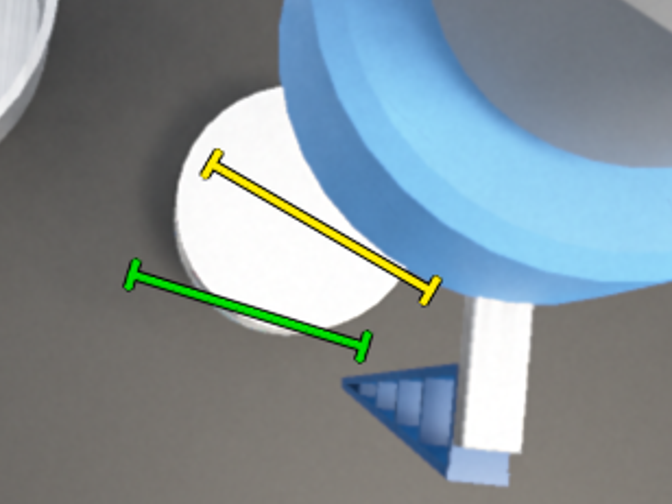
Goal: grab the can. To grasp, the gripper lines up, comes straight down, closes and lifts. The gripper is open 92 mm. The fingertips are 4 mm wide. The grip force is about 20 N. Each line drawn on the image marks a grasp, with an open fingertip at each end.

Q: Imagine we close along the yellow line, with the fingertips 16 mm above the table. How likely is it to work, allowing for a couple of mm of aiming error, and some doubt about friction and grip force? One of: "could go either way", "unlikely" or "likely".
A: unlikely
